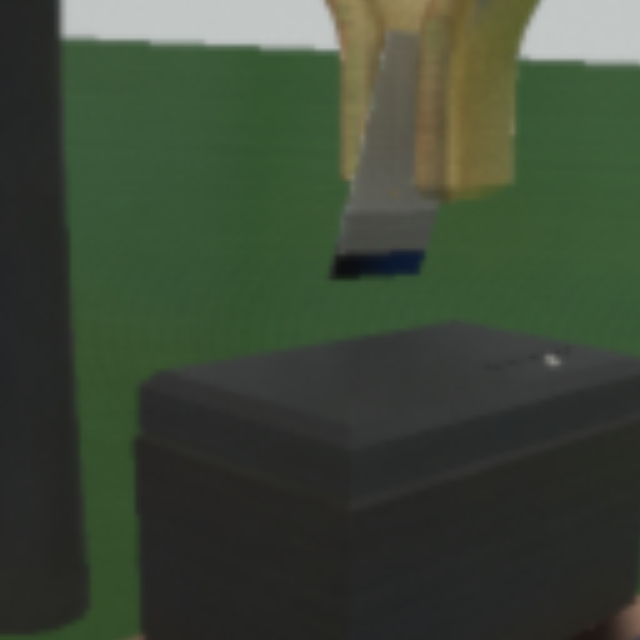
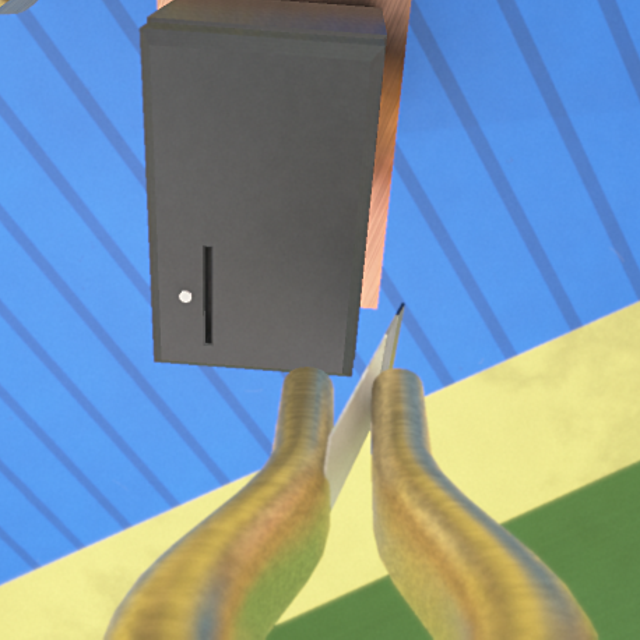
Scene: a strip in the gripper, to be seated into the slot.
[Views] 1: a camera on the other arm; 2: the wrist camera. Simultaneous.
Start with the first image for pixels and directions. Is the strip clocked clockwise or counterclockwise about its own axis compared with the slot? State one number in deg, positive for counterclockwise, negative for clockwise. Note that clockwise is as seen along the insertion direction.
-2.9
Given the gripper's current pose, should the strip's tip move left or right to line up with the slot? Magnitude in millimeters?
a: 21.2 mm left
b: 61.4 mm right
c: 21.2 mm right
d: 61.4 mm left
c
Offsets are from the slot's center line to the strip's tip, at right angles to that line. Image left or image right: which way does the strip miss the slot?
Image left
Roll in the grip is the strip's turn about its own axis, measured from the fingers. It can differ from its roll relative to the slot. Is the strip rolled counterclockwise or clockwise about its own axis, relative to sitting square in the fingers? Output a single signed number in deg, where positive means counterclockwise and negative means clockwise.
-7.3
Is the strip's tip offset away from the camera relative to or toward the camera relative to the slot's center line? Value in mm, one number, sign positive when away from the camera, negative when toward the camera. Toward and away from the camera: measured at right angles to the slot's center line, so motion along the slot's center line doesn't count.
22.6
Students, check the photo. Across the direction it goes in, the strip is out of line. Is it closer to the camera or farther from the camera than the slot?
Farther
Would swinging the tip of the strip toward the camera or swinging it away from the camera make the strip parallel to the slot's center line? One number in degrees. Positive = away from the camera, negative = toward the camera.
-11.2
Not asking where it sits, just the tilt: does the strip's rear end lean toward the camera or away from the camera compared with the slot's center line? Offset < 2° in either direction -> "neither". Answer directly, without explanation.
Toward
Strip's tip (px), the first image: (375, 276)
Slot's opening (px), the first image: (528, 358)
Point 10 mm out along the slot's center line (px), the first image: (533, 279)
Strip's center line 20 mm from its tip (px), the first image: (411, 141)
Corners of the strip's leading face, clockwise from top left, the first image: (328, 279), (416, 272), (418, 274), (331, 280)
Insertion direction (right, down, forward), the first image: [-0.04, 0.95, 0.32]
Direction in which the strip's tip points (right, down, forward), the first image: [-0.28, 0.83, 0.48]
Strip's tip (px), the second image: (394, 350)
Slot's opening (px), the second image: (208, 297)
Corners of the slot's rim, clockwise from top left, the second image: (204, 247), (211, 247), (211, 344), (204, 344)
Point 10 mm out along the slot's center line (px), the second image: (196, 329)
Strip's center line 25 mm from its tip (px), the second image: (345, 446)
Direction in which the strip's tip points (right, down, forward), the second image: [0.33, -0.41, 0.85]
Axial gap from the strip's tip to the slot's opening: 6.2 mm
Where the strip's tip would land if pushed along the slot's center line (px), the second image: (393, 329)
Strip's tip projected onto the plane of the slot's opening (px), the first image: (374, 319)
